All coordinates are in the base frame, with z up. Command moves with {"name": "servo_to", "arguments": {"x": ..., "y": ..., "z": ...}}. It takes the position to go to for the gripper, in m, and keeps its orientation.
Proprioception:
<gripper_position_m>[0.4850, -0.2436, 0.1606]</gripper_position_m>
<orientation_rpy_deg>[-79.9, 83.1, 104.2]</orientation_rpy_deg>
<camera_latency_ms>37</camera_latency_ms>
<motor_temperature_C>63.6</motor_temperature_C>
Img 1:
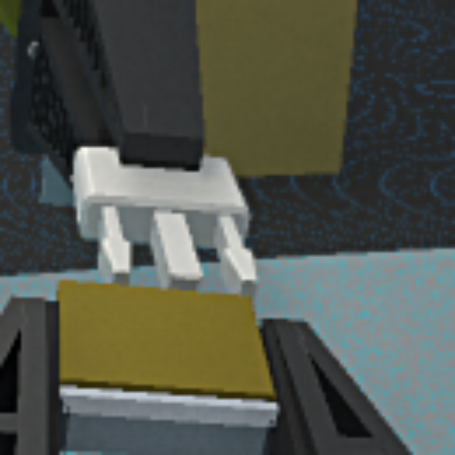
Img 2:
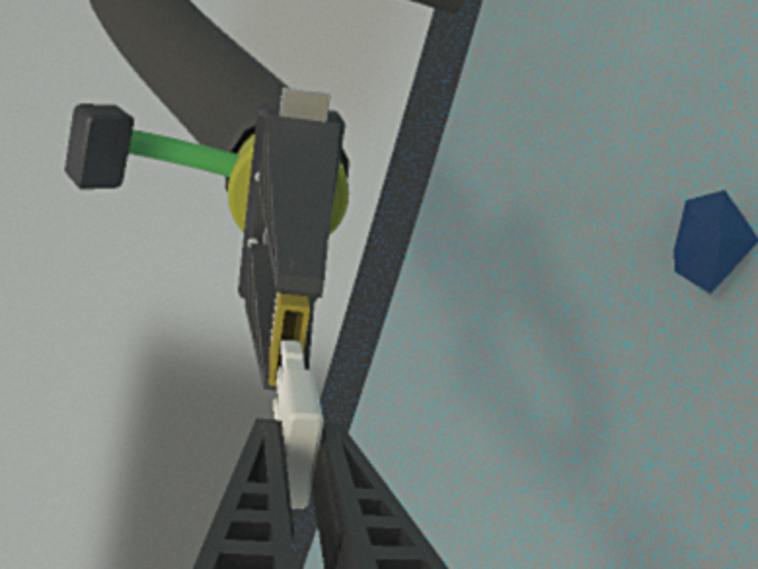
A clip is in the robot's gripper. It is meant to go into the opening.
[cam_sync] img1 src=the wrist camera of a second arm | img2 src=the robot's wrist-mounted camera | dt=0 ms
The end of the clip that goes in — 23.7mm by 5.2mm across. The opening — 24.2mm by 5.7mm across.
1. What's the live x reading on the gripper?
0.4850
